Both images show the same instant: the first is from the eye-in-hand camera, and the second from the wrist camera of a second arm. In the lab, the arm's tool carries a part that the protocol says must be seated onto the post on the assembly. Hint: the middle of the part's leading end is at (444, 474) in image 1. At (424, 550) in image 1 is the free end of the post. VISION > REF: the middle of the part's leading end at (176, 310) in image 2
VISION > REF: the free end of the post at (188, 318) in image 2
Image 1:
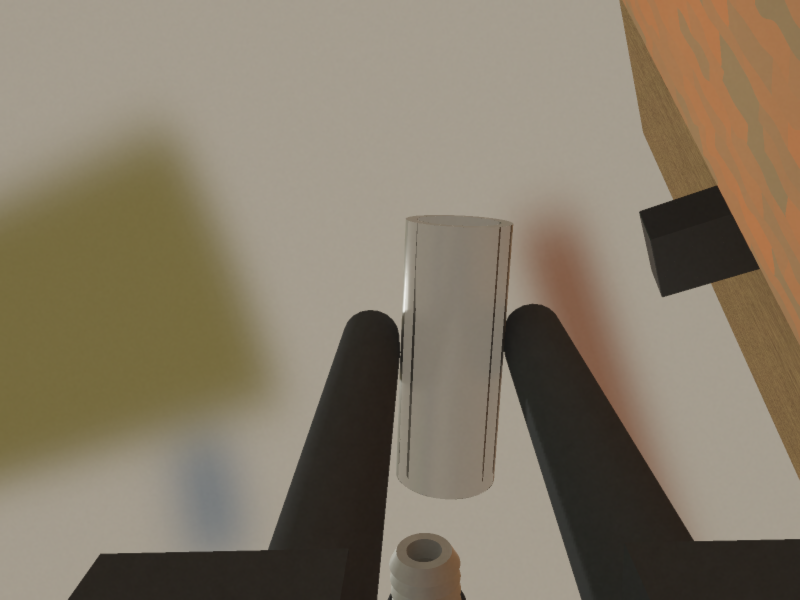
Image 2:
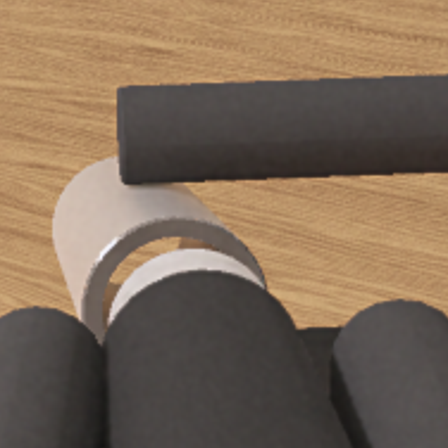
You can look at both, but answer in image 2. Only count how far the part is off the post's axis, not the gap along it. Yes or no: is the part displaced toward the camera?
No
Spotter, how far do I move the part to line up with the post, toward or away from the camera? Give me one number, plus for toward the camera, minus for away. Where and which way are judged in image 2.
+5 mm
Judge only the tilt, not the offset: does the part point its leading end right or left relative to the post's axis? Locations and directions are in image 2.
Right
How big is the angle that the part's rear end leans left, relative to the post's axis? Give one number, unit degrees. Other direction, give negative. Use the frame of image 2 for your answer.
5
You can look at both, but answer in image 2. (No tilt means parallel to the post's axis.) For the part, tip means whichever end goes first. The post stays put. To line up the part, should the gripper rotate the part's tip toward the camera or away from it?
Rotate the tip 4° away from the camera.
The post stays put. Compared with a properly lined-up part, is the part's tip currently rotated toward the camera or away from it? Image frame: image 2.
The tip is rotated 4° toward the camera.
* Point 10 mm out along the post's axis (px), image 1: (422, 509)
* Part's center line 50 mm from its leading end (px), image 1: (458, 233)
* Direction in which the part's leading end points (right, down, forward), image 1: [-0.04, 0.97, 0.23]
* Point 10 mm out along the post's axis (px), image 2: (180, 287)
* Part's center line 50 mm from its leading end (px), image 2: (126, 231)
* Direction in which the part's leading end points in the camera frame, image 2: [0.08, 0.19, -0.98]
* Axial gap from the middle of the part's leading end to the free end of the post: 18 mm
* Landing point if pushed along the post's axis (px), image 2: (189, 367)
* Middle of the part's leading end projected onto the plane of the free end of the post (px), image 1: (447, 549)
